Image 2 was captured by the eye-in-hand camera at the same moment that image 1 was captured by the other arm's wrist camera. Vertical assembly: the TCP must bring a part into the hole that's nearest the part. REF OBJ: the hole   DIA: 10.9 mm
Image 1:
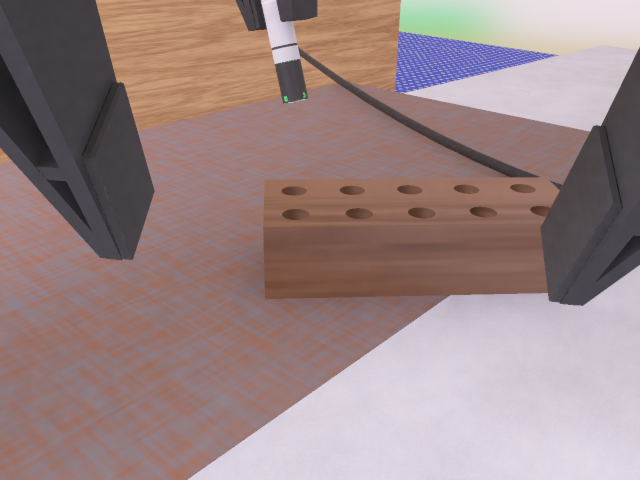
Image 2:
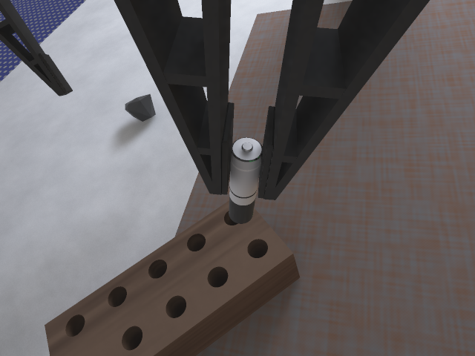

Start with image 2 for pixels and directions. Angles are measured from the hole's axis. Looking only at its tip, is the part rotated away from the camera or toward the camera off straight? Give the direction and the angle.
Away from the camera, 10°

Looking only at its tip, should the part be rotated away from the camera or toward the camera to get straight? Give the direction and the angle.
Toward the camera, 10°

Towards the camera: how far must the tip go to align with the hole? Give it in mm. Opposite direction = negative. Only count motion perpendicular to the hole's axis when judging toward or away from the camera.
-2.2

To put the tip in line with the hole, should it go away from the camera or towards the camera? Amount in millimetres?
2.2 mm away
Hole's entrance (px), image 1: (294, 190)
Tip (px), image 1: (295, 101)
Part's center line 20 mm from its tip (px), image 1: (285, 51)
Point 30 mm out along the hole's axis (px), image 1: (293, 122)
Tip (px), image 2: (240, 213)
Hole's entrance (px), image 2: (257, 248)
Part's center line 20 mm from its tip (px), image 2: (243, 188)
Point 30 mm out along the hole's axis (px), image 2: (244, 218)
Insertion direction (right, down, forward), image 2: [0.26, 0.61, 0.75]
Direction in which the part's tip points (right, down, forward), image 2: [-0.03, 0.57, 0.82]
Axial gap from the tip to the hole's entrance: 38.0 mm
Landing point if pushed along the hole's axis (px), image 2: (258, 252)
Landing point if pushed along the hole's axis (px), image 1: (295, 189)
